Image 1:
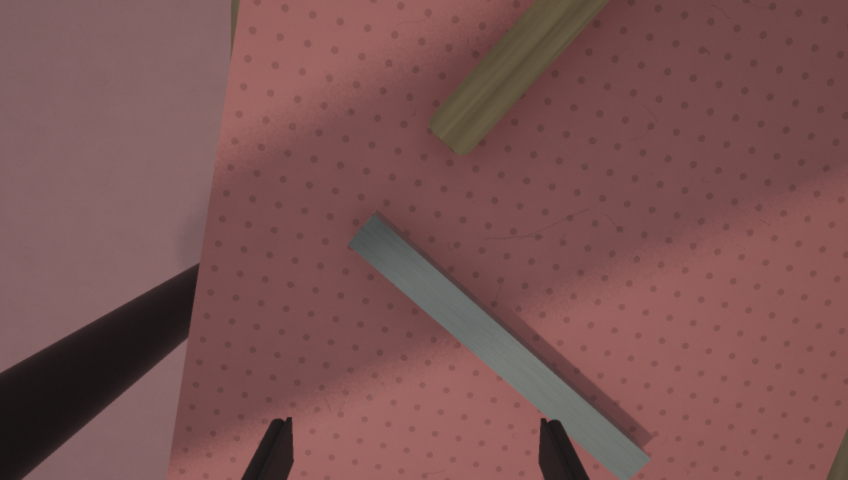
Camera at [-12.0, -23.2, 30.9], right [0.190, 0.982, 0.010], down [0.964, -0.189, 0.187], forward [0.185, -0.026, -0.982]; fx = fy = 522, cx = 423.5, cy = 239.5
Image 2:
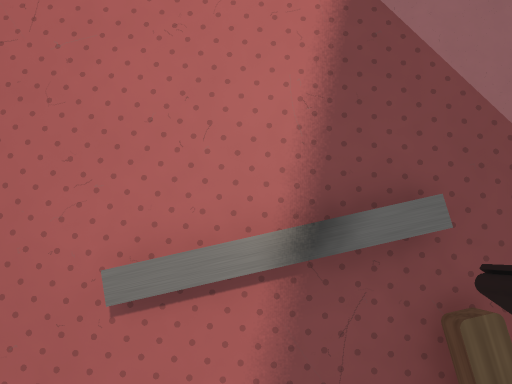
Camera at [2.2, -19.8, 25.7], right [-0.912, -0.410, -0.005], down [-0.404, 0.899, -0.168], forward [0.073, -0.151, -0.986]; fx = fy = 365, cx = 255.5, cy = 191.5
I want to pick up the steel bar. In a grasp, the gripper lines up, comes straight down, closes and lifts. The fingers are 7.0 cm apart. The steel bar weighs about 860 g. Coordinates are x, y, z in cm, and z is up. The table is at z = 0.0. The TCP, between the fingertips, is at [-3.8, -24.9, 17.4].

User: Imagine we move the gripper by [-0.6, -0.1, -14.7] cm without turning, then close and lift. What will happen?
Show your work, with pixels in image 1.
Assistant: Open fingertips: [350, 282] and [476, 283]
Their height above the table: 2.7 cm
Way in: clear.
Between the pads: nothing. They close 0.5 cm short of it.
Answer: The fingers miss it, and close on air.

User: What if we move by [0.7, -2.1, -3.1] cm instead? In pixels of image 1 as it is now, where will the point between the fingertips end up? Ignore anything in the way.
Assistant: [362, 417]

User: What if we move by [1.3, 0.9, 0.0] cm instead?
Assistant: [456, 474]

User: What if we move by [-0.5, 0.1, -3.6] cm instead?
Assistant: [417, 368]

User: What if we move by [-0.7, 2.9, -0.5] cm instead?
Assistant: [511, 390]
